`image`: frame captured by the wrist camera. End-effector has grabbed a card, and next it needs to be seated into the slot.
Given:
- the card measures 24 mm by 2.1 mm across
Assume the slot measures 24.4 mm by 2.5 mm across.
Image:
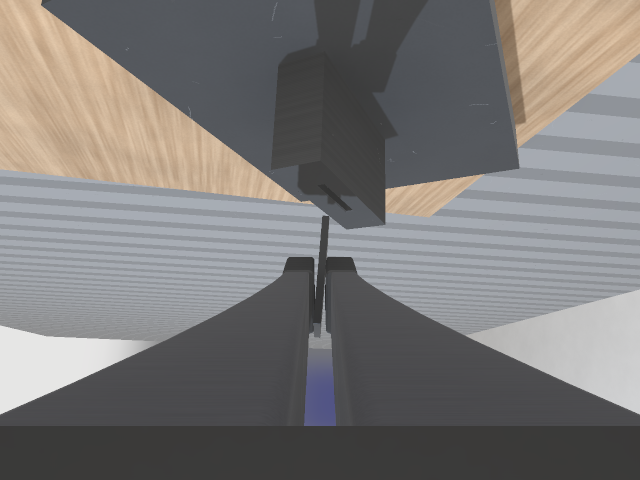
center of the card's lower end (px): (325, 230)
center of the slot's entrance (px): (335, 199)
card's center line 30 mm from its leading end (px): (317, 324)
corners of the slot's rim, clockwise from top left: (316, 186), (323, 184), (352, 211), (346, 211)
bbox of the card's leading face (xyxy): [321, 215, 329, 243]
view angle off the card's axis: 69°
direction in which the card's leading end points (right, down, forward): [0.08, -0.93, 0.35]
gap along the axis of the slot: 13.1 mm
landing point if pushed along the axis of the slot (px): (326, 192)
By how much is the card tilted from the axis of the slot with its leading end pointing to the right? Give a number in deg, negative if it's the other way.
+3
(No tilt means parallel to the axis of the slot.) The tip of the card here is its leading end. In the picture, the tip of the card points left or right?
right
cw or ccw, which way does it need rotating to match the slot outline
ccw
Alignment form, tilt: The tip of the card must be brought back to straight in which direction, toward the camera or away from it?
The tip must be brought back 3° toward the camera.
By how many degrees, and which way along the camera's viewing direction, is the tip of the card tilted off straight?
3° away from the camera
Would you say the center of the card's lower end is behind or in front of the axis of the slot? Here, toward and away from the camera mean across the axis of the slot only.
in front
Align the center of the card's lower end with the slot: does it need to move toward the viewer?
no
